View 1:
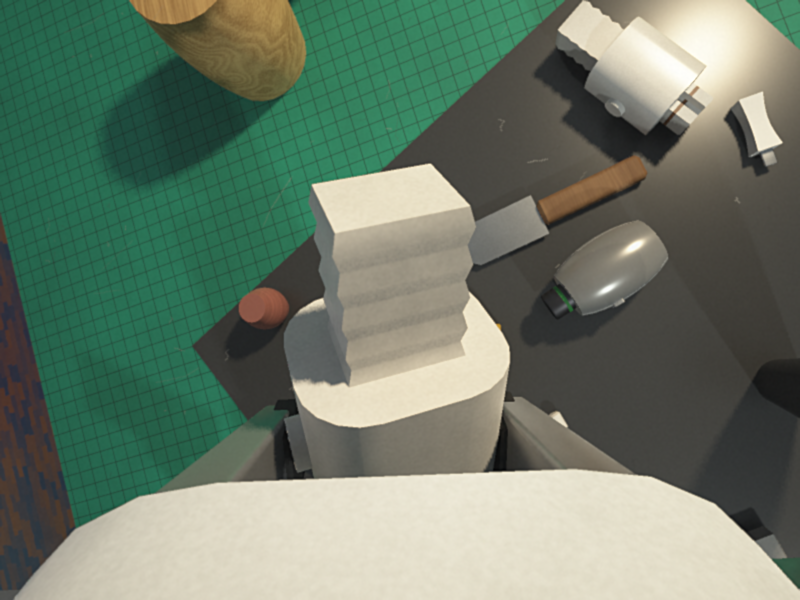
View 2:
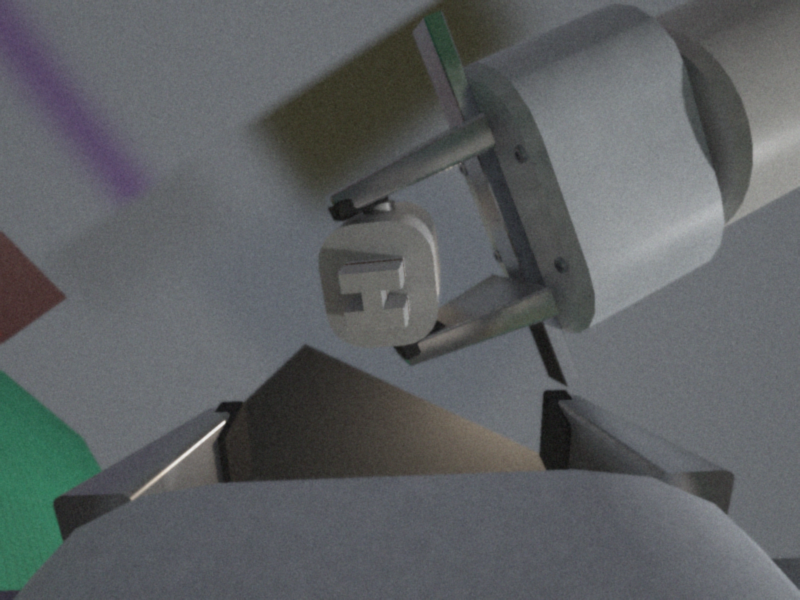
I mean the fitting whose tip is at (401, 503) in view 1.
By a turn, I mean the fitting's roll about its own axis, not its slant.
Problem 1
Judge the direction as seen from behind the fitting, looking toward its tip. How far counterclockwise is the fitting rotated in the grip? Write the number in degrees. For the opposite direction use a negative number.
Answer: 17
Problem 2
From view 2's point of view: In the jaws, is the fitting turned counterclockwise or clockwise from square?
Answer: clockwise
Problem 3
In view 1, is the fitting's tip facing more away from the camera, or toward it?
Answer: away
